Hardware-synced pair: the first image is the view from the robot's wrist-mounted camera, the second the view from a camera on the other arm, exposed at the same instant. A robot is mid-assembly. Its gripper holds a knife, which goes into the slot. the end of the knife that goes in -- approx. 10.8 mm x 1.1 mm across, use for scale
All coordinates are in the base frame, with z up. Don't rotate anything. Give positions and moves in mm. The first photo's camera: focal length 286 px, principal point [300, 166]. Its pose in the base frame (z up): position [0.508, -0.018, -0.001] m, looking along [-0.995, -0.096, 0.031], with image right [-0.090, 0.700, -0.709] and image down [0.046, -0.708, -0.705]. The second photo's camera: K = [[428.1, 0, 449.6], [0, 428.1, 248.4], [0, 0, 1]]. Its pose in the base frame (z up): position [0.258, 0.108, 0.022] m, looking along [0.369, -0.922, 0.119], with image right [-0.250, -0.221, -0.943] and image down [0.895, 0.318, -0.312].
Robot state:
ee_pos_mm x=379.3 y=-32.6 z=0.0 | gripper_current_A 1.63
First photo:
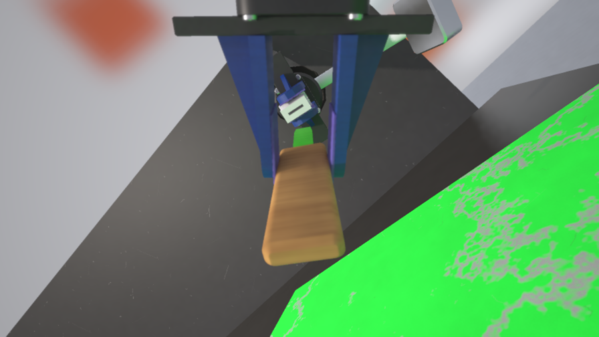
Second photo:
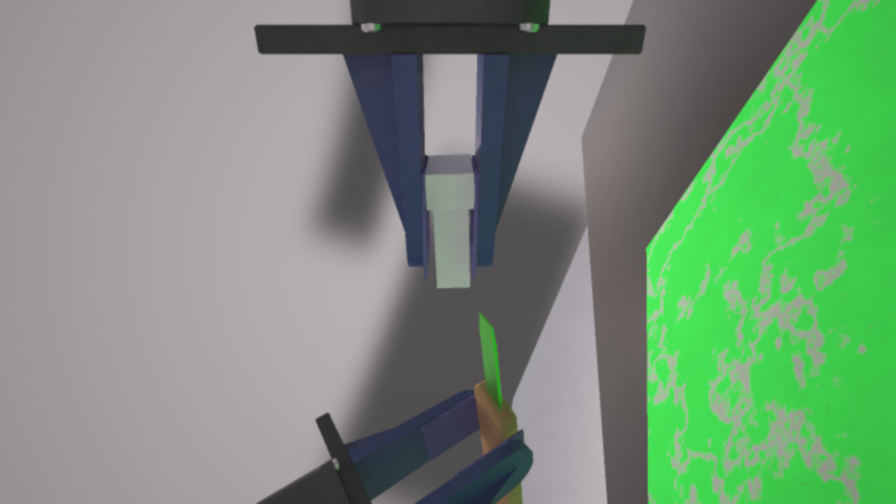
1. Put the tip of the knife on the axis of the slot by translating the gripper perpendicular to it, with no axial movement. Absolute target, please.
x=382.2 y=-29.1 z=9.2
